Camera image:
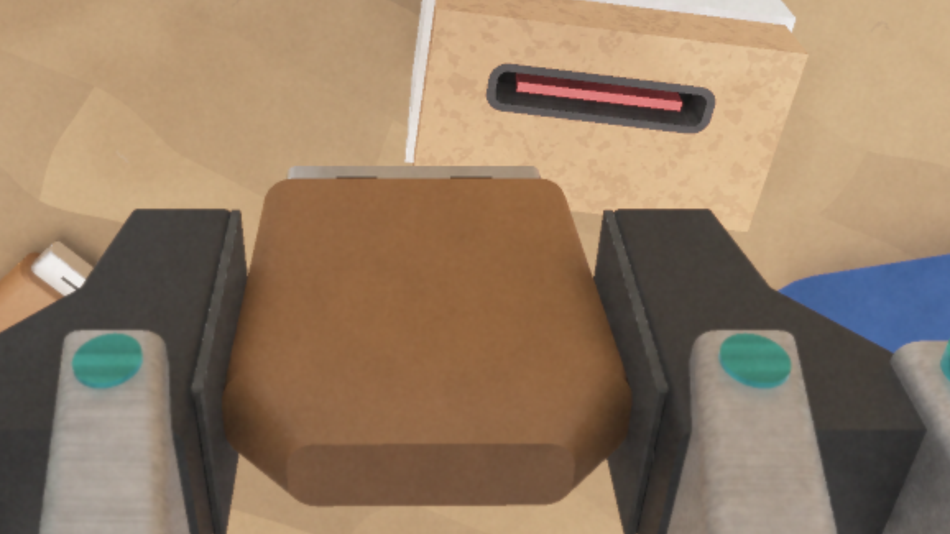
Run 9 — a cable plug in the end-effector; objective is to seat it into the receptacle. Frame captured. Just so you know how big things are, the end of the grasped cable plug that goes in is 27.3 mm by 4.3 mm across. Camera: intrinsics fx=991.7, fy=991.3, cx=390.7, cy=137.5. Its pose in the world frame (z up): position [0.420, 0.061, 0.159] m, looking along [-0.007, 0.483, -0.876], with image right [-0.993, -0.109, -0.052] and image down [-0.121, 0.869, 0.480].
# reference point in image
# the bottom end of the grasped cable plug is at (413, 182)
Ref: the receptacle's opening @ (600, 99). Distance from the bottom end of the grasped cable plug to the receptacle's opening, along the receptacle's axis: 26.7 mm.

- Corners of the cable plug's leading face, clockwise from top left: (286, 165), (540, 164), (537, 199), (287, 199)

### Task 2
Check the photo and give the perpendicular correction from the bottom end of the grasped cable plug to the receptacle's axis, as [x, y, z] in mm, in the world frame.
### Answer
[-24.1, 0.0, 0.0]
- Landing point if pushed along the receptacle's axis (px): (419, 77)
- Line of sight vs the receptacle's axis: 28°
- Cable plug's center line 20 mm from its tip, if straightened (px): (405, 296)

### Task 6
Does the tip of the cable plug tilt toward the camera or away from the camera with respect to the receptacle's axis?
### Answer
Away

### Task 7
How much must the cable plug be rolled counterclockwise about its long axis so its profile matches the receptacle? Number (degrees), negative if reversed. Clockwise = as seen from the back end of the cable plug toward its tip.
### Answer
-6

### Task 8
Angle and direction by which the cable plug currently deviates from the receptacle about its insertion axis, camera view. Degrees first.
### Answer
6° counterclockwise
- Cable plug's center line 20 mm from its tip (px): (419, 287)
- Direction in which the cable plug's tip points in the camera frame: [-0.01, -0.44, 0.90]

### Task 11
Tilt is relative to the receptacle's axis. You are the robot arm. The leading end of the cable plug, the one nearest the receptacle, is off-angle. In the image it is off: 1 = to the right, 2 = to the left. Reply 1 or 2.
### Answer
2
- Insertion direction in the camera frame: [0.05, -0.48, 0.88]

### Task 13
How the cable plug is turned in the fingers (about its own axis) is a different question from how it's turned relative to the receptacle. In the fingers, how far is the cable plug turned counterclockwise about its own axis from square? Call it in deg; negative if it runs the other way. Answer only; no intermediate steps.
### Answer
0
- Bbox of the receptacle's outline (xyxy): [493, 70, 708, 127]

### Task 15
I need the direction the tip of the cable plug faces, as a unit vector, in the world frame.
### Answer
[0.06, 0.06, -1.00]
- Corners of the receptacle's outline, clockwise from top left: (499, 70), (708, 95), (699, 127), (493, 102)

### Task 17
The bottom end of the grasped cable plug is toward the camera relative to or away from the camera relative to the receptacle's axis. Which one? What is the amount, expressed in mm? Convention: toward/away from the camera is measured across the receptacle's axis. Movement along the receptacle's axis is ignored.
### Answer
6.5 mm toward
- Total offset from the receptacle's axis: 24.1 mm
